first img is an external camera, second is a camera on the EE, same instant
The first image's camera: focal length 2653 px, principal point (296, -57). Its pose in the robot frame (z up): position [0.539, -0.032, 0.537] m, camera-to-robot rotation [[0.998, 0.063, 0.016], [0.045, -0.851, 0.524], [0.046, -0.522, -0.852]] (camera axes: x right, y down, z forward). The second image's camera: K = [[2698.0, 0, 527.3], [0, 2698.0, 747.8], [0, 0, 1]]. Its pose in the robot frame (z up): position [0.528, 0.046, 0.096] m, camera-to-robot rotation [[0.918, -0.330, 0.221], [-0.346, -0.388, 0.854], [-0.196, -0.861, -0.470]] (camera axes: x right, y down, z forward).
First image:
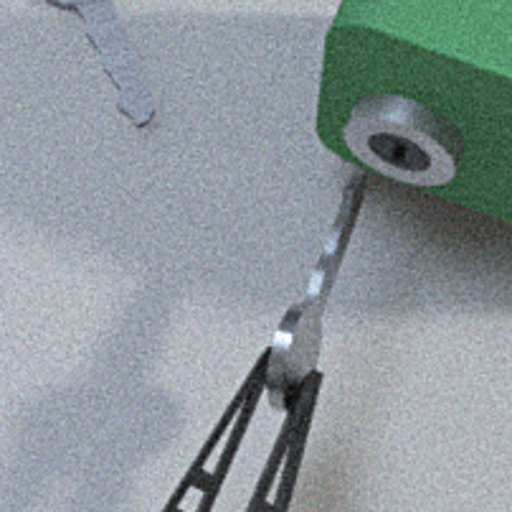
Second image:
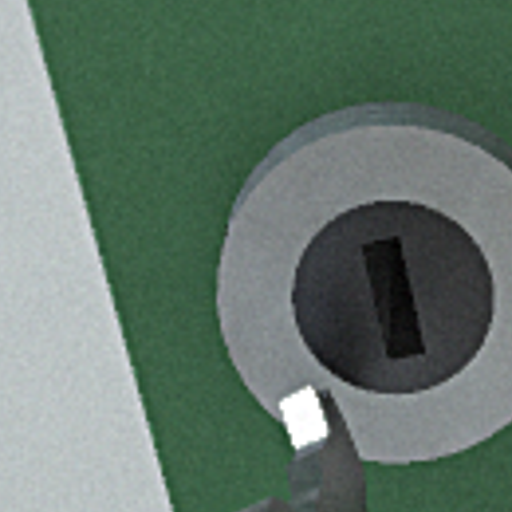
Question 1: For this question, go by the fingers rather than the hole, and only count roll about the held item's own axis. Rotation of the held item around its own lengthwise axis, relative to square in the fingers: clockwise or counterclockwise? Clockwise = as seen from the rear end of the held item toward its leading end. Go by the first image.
counterclockwise
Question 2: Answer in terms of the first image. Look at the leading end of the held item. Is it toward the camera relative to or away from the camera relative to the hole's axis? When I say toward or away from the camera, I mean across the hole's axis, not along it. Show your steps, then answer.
The first image: leading end at (360, 174), hole at (399, 152)
The second image: leading end at (321, 409), hole at (393, 299)
Let g be the gap along the axis, d the offset away from the first image's camera, and s the offset to the right in the first image
s ≈ -5.7 mm
In the first image it looks 7.4 mm out along the axis: 0.89 g + 0.45 d = 7.4
In the second image it looks 7.9 mm out along the axis: 0.32 g + 0.94 d - 0.14 s = 7.9
Solving: g = 5.4 mm, d = 5.7 mm
Answer: away
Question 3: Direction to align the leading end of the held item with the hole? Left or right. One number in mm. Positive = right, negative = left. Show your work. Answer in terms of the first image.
Leading end at (360, 174), hole at (399, 152)
Gap along the axis ≈ 5.5 mm
Pushed straight in, it lands at (369, 152)
Its miss has a component of 27.0 px left
Scale that way ≈ 4.71 px/mm
Offset = 27.0 / 4.71 = 5.7 mm
Answer: 5.7
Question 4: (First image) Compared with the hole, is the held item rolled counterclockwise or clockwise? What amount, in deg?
counterclockwise, 14°
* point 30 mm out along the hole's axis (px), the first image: (349, 272)
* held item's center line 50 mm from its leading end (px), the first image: (285, 382)
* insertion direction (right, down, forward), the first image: [0.36, -0.79, 0.50]
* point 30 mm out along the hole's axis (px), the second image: (388, 458)
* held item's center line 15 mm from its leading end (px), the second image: (324, 490)
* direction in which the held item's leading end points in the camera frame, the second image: [-0.08, -0.46, 0.88]
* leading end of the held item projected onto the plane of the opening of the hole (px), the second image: (323, 382)
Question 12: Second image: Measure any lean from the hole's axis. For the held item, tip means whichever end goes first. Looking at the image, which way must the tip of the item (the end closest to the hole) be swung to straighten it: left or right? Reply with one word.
right
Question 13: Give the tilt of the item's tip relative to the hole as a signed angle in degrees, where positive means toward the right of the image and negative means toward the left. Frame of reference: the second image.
-3°
